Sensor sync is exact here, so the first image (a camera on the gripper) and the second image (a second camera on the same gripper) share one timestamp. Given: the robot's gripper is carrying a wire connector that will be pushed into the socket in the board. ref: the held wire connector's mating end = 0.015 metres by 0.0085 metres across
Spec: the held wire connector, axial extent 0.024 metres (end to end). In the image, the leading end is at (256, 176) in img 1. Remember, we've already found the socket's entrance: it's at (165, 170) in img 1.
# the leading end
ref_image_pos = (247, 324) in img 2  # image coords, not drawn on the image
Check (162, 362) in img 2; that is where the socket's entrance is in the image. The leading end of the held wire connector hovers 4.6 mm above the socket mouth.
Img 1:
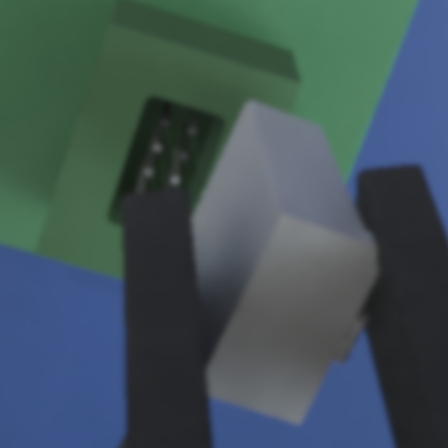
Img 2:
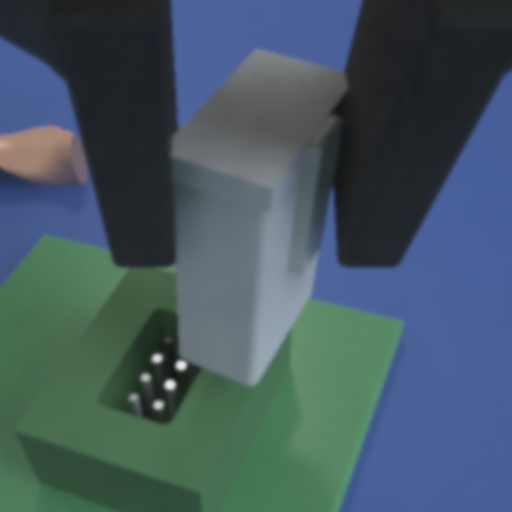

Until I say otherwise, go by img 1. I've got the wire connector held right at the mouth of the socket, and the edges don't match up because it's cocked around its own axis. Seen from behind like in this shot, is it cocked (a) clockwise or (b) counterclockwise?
a

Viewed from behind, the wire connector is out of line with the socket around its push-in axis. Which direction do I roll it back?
Counterclockwise

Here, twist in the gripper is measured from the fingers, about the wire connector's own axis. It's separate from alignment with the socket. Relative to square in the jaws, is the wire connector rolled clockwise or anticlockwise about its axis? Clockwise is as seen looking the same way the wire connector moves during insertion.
clockwise

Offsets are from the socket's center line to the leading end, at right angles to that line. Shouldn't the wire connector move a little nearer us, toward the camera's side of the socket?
No

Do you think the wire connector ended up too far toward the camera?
Yes

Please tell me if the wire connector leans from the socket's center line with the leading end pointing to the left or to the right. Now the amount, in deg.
3° left

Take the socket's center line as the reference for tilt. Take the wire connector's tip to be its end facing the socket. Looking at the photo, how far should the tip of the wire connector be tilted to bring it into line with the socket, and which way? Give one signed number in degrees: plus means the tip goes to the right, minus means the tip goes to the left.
3°

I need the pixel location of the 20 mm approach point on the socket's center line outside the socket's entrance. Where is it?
(156, 276)

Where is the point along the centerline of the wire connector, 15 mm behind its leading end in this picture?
(276, 260)

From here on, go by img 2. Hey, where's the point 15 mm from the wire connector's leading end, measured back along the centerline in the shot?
(256, 204)

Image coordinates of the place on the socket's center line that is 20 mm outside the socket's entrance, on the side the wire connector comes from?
(137, 208)

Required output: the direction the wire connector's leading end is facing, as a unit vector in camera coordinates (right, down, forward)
[0.00, 0.57, 0.82]

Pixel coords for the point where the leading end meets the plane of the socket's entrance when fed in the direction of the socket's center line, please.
(248, 353)

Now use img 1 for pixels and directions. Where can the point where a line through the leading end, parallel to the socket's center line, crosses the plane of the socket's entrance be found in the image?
(253, 156)

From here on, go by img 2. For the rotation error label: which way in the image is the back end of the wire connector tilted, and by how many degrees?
Right, 3°
